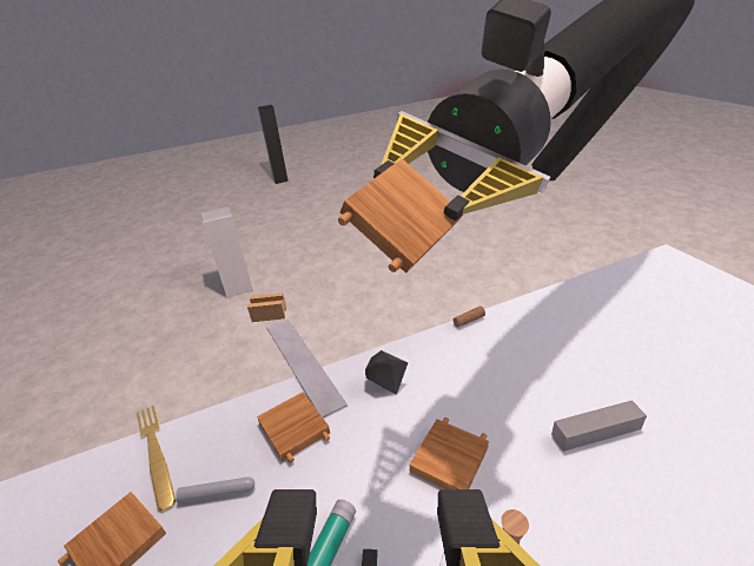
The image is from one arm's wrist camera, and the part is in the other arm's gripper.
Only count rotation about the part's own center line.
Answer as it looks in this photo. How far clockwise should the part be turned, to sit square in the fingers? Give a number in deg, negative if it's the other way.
-18
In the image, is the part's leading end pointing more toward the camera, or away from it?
toward
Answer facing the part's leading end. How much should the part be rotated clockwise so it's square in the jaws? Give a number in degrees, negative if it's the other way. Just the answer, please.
-18
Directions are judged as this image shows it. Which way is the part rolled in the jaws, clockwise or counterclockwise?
clockwise
